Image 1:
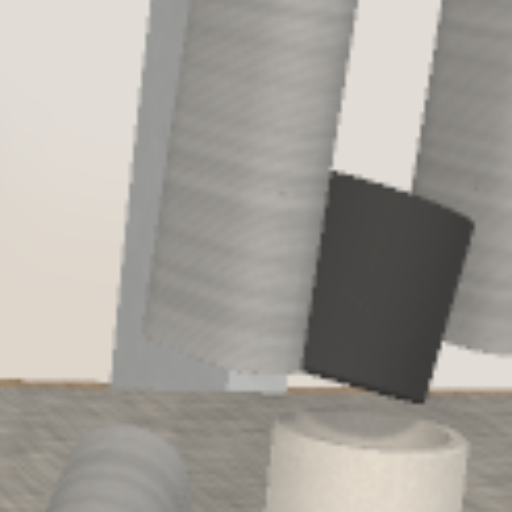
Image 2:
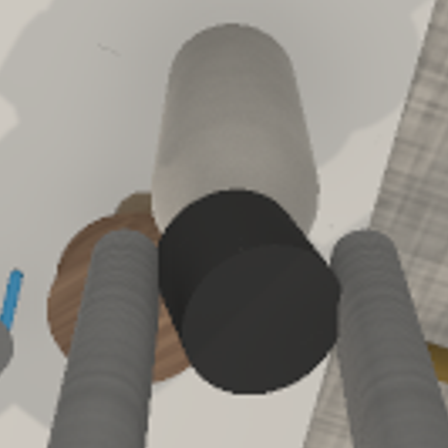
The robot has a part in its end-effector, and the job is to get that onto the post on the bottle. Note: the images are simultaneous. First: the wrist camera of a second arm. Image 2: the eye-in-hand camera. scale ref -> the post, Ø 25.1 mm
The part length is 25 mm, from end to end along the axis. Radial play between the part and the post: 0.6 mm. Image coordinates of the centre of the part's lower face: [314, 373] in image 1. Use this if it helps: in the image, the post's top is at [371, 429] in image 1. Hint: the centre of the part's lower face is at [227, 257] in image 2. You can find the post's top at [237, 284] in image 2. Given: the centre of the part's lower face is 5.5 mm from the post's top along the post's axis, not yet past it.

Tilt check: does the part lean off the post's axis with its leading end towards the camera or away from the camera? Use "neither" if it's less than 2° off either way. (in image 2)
neither
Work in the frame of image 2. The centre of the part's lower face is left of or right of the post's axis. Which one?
left
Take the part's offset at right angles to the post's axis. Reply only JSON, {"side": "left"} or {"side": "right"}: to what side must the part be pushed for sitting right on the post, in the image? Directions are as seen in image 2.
{"side": "right"}
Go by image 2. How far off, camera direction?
9.2 mm too close to the camera.
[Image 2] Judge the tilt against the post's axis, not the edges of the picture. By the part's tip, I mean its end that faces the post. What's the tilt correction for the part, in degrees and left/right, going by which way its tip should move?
15° right
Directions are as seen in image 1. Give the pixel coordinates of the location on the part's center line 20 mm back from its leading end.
[356, 227]
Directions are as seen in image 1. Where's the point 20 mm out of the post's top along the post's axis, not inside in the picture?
[389, 275]
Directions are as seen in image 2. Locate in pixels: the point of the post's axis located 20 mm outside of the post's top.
[239, 338]
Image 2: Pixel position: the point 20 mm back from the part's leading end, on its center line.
[257, 308]
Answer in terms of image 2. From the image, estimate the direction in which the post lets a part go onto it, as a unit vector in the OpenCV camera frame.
[0.00, -0.32, 0.95]
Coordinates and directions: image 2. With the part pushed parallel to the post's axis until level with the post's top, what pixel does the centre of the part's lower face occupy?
[227, 244]
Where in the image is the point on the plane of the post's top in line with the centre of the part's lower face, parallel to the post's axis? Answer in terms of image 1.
[310, 414]
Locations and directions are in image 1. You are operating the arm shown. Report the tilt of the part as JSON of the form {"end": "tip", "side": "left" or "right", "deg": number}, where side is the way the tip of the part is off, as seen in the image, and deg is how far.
{"end": "tip", "side": "left", "deg": 10}
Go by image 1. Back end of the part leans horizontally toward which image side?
Right
